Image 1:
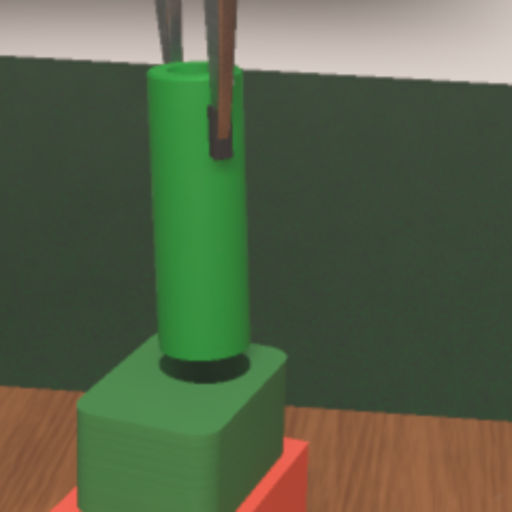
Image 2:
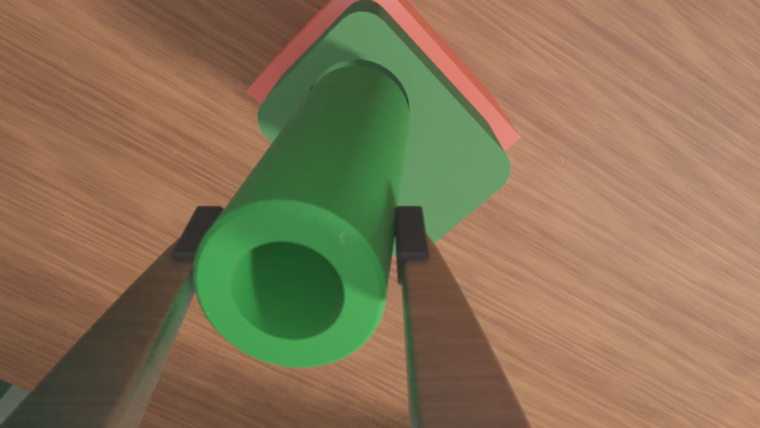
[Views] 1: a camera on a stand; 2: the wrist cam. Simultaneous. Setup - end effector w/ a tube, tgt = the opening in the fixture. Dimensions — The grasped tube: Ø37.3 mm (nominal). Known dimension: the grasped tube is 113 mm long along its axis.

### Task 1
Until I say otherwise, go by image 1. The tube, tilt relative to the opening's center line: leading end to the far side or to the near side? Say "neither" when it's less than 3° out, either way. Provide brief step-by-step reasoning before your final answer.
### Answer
If it were straight, the tube would be seen about 66° from end-on
It's seen about 70° from end-on
Its rear end leans 70 - 66 = 4° to the far side, so its leading end points to the near side
Answer: near side

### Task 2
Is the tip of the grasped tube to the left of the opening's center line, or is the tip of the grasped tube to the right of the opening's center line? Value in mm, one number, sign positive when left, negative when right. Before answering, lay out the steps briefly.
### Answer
Leading end at (204, 343), opening at (204, 363)
Gap along the axis ≈ 8.9 mm
Pushed straight in, it lands at (204, 363)
Its miss has a component of 0.4 px left
Scale that way ≈ 2.46 px/mm
Offset = 0.4 / 2.46 = 0.2 mm
Answer: +0.2

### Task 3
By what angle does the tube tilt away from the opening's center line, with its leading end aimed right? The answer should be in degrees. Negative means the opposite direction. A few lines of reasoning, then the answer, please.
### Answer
Leading end at (204, 343)
50 mm back along its center line: (200, 225)
If it were straight, that would be at (206, 227)
The difference has a component of 6.6 px left
At about 2.52 px/mm, that's 6.6 / 2.52 = 2.6 mm
Its rear end leans asin(2.6 / 50) = 3° that way, so its leading end points right
Answer: +3

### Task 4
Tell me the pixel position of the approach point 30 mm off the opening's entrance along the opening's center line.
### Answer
(206, 295)

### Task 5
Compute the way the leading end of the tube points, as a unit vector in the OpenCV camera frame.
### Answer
[0.02, 0.97, 0.23]

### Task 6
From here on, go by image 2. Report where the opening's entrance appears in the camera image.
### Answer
(357, 112)

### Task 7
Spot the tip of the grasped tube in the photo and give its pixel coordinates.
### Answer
(356, 119)

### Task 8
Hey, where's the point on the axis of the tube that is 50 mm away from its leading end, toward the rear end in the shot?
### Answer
(336, 170)

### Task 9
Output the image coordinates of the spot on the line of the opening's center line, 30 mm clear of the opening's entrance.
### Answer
(354, 136)

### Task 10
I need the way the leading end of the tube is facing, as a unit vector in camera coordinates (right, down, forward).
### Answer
[0.09, -0.43, 0.90]

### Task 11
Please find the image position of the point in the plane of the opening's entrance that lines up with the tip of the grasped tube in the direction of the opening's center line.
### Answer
(357, 112)

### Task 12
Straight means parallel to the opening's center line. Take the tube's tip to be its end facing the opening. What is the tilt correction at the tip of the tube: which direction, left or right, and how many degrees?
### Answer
Left, 5°

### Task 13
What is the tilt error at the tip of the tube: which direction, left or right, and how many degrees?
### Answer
Right, 5°
